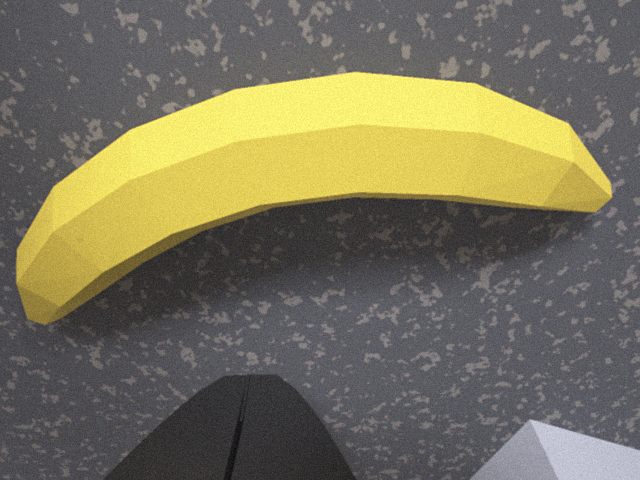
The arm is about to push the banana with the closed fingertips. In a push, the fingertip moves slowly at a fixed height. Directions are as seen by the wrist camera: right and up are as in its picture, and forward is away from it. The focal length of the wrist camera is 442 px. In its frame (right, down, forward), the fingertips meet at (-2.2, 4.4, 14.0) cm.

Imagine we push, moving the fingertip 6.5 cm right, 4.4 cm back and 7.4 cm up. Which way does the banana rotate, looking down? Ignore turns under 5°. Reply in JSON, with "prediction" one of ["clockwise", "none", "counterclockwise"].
{"prediction": "counterclockwise"}

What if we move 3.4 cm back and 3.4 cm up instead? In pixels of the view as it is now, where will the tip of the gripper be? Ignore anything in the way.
(229, 282)

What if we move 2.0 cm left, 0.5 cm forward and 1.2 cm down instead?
(192, 409)
